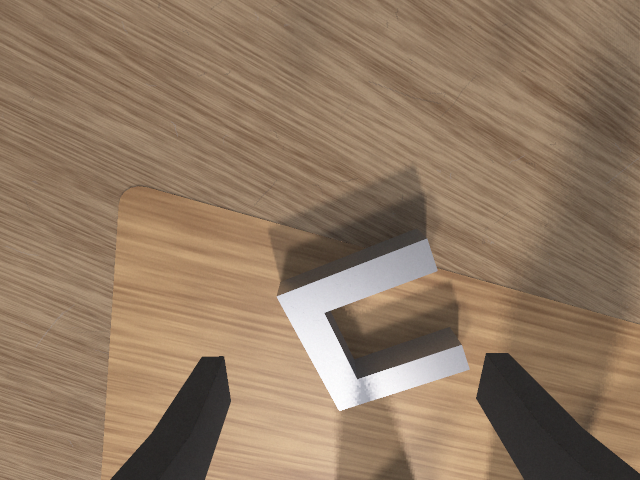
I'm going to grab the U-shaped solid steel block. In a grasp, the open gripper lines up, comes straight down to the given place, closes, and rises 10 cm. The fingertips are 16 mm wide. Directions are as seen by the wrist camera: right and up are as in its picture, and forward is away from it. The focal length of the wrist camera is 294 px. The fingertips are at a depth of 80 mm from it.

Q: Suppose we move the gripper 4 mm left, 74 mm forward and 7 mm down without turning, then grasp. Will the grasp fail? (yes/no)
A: no

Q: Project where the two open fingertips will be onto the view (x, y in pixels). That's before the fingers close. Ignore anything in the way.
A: (264, 326) and (396, 325)

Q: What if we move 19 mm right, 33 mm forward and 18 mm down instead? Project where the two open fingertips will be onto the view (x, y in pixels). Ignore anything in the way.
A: (302, 386) and (482, 384)

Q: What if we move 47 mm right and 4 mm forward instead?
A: (396, 371) and (636, 368)

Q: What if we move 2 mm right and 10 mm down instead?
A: (236, 417) and (489, 414)

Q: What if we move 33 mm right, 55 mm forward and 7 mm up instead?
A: (337, 307) and (487, 305)

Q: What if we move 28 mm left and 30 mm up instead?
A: (125, 271) and (378, 268)

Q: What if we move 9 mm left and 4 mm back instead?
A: (187, 386) and (452, 383)

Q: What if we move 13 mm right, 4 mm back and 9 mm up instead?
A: (273, 351) and (539, 348)

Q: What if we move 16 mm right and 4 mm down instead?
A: (286, 393) and (539, 390)
